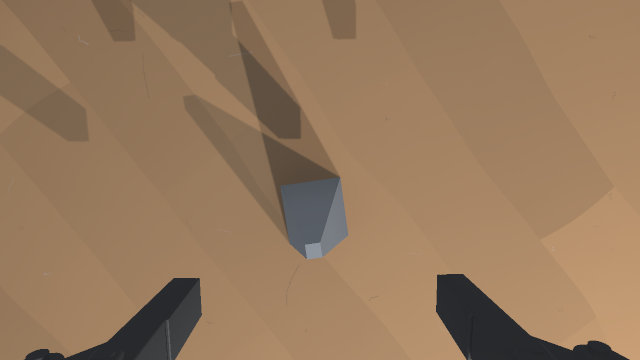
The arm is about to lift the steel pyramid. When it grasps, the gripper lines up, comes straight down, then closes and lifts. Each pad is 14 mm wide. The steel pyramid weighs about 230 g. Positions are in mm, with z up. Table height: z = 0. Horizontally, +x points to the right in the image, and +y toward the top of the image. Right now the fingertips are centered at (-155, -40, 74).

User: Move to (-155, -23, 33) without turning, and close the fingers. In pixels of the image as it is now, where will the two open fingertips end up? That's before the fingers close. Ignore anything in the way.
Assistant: (226, 223) and (412, 221)

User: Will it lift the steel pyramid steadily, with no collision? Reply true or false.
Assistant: true

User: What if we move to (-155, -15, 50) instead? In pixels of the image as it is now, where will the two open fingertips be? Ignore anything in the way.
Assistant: (215, 213) and (421, 211)

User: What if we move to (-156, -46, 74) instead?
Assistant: (198, 312) and (433, 308)
